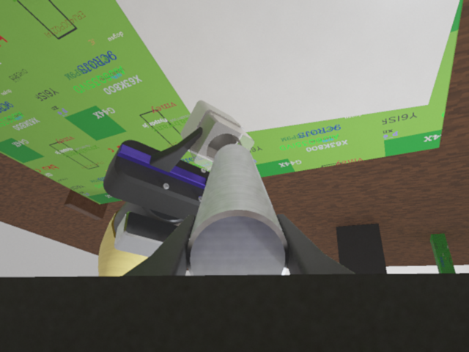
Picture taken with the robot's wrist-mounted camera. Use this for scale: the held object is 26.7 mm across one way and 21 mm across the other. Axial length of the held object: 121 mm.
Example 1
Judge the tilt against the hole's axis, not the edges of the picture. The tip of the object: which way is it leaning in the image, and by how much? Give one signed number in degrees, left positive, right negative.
-15.9°
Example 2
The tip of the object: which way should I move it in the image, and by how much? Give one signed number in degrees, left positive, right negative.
15.9°
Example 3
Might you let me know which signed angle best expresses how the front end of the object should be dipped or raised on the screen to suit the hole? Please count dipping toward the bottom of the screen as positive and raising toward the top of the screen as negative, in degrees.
-13.5°
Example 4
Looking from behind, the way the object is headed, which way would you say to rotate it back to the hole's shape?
Clockwise.
